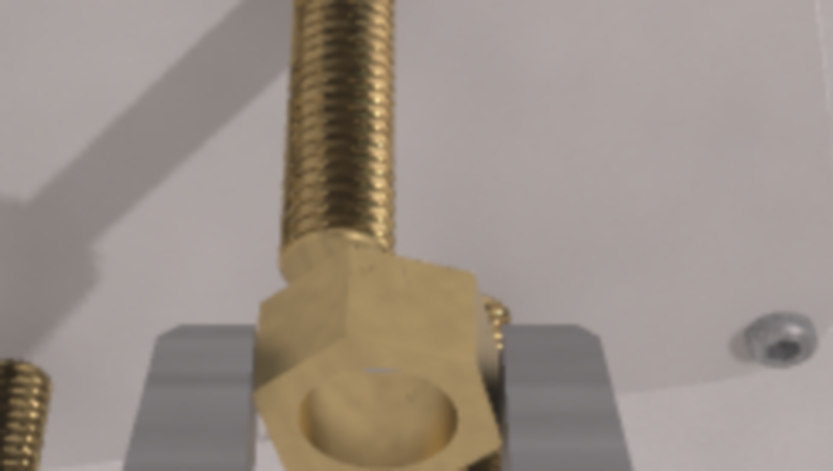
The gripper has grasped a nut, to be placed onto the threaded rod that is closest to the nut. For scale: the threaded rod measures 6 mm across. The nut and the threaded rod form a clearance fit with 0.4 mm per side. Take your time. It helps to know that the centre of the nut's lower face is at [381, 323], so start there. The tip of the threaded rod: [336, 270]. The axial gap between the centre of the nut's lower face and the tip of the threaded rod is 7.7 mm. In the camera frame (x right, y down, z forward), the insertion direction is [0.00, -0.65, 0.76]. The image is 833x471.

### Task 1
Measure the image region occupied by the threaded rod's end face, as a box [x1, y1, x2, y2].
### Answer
[279, 234, 394, 304]
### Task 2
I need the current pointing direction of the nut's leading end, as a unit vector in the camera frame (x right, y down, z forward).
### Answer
[0.02, -0.59, 0.81]
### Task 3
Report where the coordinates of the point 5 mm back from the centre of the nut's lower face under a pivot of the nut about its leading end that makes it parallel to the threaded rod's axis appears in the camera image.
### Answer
[380, 423]
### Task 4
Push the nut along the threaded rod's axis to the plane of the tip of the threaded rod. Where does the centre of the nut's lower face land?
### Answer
[381, 186]
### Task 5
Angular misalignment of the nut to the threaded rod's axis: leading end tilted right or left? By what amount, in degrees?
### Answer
1° right
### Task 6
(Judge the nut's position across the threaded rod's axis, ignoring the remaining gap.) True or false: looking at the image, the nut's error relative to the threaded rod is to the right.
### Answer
True
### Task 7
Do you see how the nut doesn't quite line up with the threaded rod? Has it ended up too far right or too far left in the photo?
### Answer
It's ended up too far right.
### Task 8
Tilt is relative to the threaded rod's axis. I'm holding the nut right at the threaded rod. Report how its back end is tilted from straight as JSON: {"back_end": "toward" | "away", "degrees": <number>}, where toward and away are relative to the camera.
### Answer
{"back_end": "toward", "degrees": 5}
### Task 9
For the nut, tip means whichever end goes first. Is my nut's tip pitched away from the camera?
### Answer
Yes.
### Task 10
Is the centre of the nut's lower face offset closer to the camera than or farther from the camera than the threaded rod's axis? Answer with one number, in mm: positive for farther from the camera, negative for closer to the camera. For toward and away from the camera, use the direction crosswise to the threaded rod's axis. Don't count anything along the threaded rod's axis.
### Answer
-6.6
